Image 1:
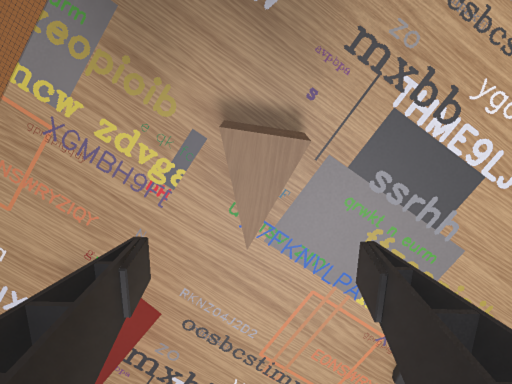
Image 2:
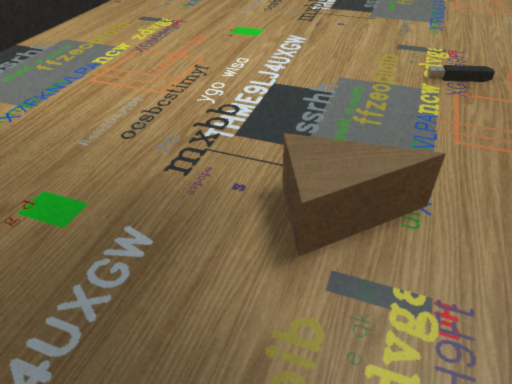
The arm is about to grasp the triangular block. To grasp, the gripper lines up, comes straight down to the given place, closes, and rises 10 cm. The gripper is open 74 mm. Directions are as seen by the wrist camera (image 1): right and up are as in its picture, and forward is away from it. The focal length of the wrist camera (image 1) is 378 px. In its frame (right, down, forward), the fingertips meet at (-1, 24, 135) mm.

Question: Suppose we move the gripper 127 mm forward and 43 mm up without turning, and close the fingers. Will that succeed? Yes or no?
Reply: Yes
